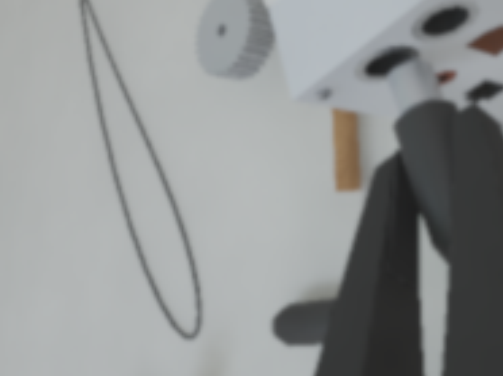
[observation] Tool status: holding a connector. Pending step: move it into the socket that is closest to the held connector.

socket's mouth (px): (387, 64)
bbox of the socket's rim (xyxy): [363, 50, 410, 77]
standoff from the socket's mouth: 1.7 mm
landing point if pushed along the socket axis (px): (405, 61)

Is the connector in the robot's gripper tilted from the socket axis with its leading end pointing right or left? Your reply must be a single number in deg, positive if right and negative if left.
0
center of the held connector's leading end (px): (407, 67)

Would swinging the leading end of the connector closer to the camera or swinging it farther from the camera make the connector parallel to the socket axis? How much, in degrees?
0°
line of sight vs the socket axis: 63°
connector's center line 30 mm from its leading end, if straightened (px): (447, 179)

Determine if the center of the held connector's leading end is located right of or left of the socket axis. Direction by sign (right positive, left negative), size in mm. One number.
4.4
